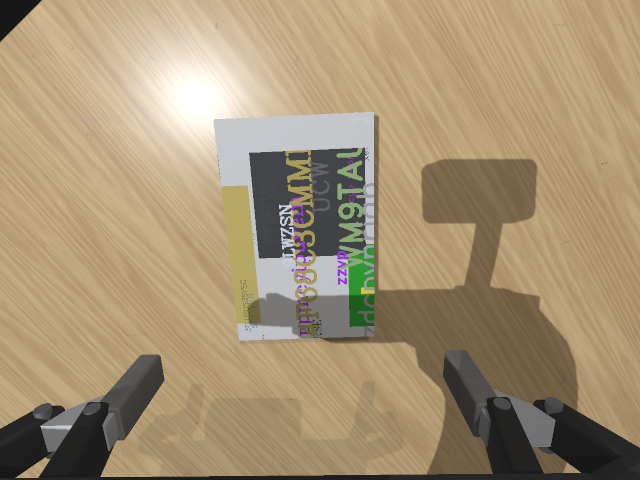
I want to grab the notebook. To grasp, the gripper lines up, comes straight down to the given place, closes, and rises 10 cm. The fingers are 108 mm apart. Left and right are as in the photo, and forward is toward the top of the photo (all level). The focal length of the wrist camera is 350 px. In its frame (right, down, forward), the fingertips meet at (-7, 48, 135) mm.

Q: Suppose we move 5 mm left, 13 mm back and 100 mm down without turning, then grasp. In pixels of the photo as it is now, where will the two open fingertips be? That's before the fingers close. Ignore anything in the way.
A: (223, 292) and (384, 290)

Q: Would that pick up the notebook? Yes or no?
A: Yes

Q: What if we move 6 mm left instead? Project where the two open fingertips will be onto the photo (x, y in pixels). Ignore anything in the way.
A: (147, 367) and (427, 363)

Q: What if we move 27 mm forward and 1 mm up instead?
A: (153, 304) and (451, 299)
